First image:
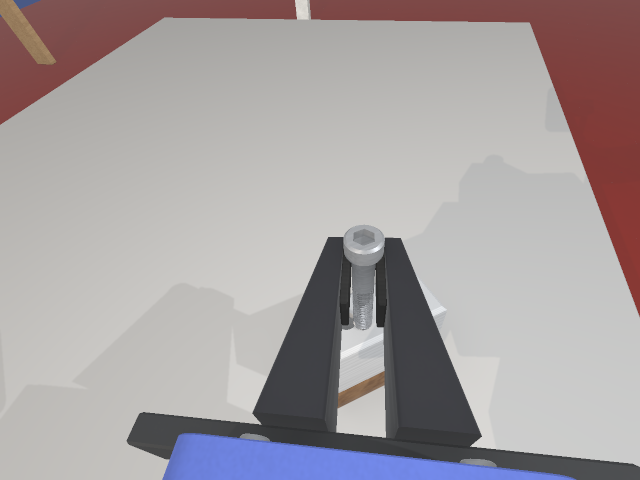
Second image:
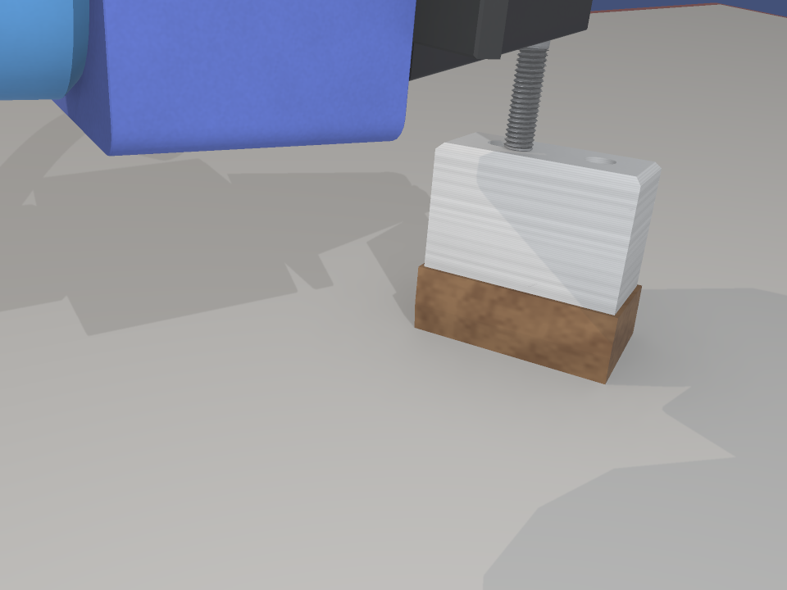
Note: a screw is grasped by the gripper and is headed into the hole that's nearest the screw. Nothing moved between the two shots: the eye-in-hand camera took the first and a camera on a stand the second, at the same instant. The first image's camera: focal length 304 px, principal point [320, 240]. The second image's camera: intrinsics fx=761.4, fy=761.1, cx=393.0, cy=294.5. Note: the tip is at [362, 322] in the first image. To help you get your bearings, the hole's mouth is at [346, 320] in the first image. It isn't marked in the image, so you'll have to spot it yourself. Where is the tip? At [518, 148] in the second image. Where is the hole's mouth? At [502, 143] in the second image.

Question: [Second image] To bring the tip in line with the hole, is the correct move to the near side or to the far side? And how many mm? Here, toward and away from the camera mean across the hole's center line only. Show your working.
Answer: The second image: tip at [518, 148], hole at [502, 143]
The first image: tip at [362, 322], hole at [346, 320]
Let g be the gap along the axis, d the offset away from the second image's camera, and s the offset to the right in the second image
s ≈ 4.2 mm
In the second image it looks -0.7 mm out along the axis: 0.98 g + 0.18 d = -0.7
In the first image it looks 6.7 mm across the axis (right is positive): -0.63 d + 0.77 s = 6.7
Solving: g = 0.3 mm, d = -5.5 mm
Answer: 5.5 mm to the far side
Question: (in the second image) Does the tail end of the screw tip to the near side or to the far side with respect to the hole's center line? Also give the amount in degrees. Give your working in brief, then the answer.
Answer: If it were straight, the screw would be seen about 79° from end-on
It's seen about 78° from end-on
Its tail end leans 79 - 78 = 1° to the near side, so its tip points to the far side
Answer: 1° to the near side
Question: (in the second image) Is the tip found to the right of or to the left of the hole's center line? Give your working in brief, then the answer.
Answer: Tip at [518, 148], hole at [502, 143]
Gap along the axis ≈ 0.3 mm
Pushed straight in, it lands at [517, 149]
Its miss has a component of 15.8 px right
Scale that way ≈ 3.72 px/mm
Offset = 15.8 / 3.72 = 4.2 mm
Answer: Right
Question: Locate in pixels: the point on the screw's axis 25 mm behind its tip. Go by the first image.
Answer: [363, 287]
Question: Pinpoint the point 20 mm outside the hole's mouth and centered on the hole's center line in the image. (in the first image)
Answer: [343, 293]
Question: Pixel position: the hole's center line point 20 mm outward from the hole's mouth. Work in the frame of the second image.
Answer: [512, 68]
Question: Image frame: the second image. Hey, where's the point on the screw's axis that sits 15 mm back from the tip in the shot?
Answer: [526, 91]
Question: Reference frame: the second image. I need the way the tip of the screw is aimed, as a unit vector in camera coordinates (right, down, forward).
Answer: [-0.09, 0.91, 0.41]
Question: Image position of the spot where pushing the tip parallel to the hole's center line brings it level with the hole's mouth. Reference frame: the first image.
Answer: [362, 322]
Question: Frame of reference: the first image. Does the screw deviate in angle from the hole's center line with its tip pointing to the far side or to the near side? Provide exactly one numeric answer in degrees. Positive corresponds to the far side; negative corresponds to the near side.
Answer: 0
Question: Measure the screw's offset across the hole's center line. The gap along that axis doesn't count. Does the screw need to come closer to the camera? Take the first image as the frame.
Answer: No.
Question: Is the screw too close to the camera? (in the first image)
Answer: Yes.
